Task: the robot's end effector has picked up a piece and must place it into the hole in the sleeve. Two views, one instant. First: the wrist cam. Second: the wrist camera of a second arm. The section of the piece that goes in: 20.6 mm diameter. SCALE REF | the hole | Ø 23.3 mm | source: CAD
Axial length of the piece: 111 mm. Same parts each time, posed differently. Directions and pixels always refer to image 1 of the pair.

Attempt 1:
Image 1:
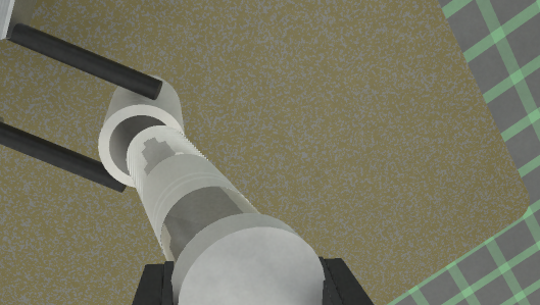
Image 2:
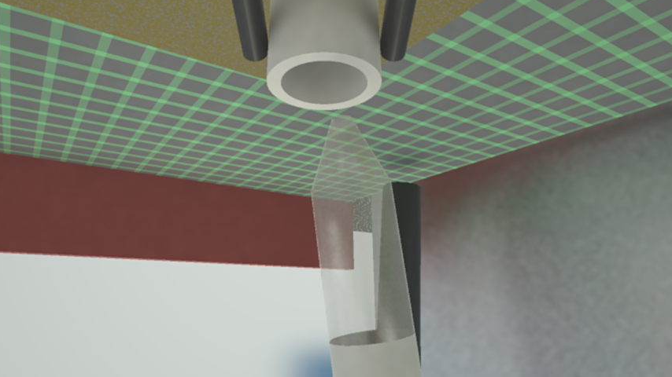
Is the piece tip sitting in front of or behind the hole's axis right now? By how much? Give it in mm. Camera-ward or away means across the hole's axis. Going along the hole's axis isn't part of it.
In front, 4 mm
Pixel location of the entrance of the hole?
(142, 147)
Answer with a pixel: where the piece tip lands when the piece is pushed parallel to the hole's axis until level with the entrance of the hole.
(151, 137)
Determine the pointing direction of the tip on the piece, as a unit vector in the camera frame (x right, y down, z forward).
[-0.28, -0.32, 0.91]

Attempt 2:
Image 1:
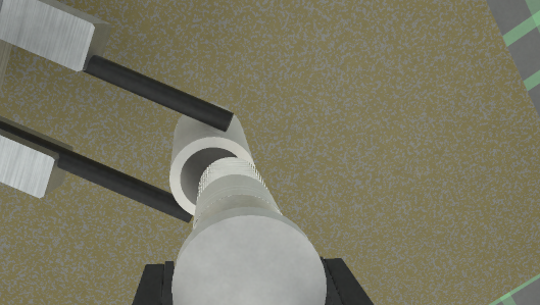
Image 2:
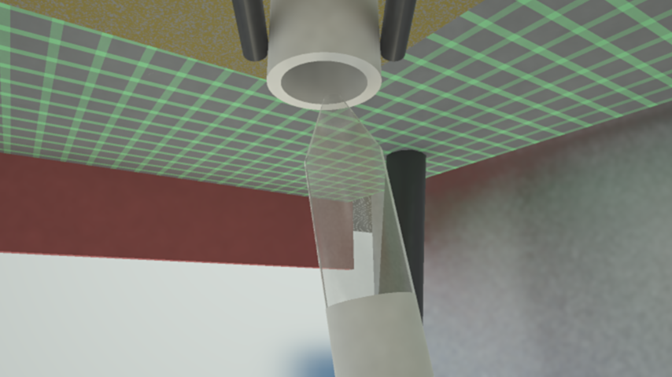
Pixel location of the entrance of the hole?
(213, 179)
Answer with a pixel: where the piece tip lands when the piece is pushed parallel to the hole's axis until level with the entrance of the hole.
(229, 178)
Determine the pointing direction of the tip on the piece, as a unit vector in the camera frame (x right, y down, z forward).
[-0.03, -0.20, 0.98]

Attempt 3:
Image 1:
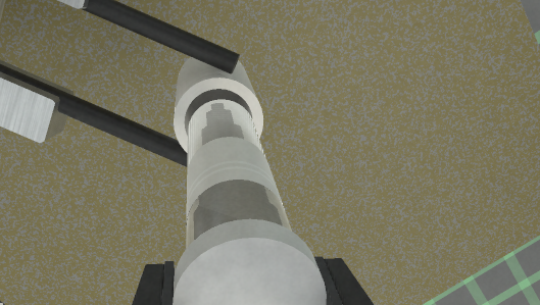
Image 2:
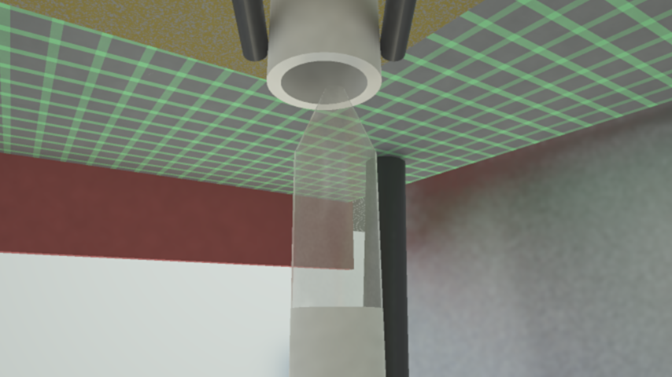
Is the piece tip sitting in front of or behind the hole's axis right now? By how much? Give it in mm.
In front, 3 mm
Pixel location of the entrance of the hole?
(218, 122)
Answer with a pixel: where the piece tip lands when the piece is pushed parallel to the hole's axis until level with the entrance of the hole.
(218, 114)
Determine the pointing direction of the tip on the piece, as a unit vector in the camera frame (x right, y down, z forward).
[-0.07, -0.42, 0.91]

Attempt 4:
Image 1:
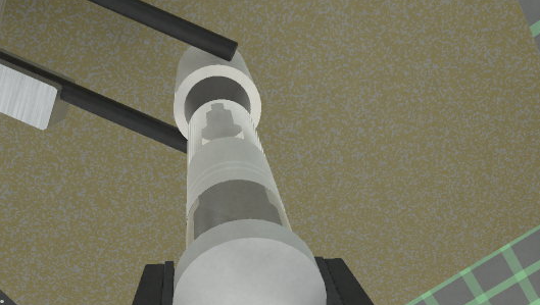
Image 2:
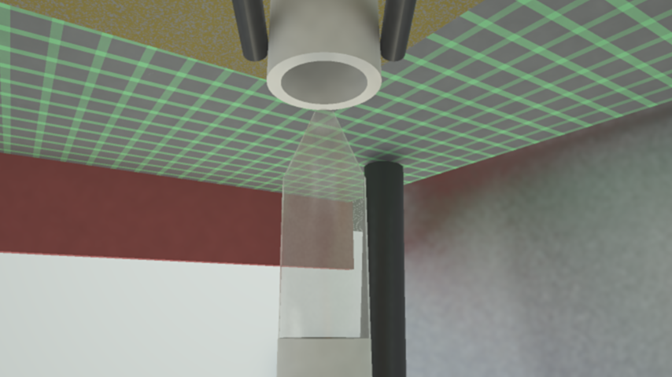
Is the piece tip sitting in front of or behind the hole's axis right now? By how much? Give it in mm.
0 mm
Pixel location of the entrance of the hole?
(217, 109)
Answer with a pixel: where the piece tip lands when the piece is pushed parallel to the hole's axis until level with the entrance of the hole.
(217, 109)
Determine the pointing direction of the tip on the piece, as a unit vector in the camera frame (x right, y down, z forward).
[-0.07, -0.42, 0.91]
